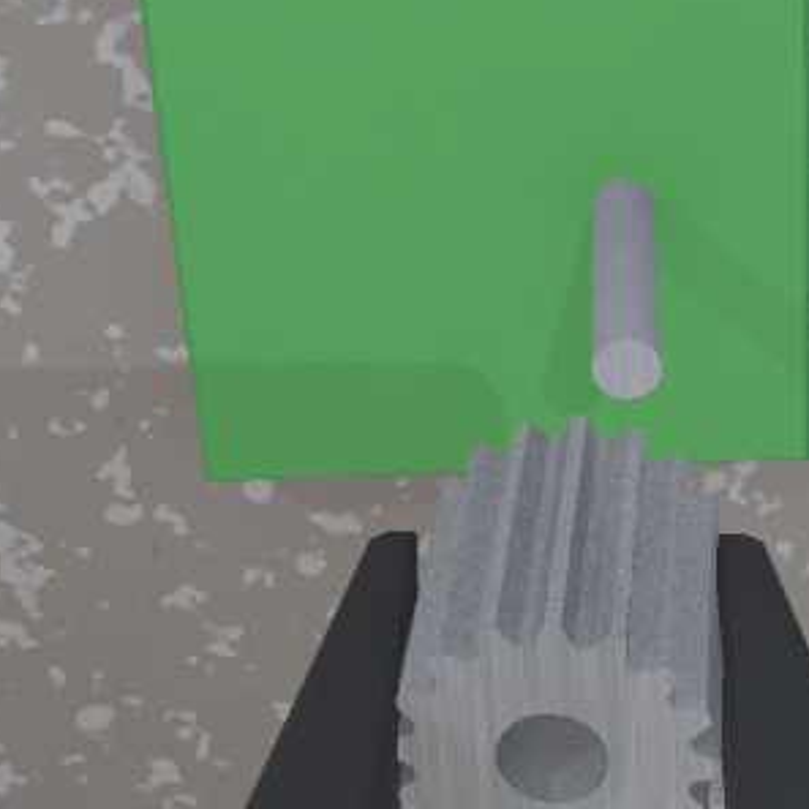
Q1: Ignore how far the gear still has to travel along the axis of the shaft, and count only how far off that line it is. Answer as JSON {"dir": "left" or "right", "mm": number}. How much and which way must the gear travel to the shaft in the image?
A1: {"dir": "right", "mm": 3.6}

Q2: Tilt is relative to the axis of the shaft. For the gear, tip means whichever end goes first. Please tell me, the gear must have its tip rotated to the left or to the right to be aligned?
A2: To the left.

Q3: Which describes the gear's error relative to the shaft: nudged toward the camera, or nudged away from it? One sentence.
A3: It's nudged away from the camera.
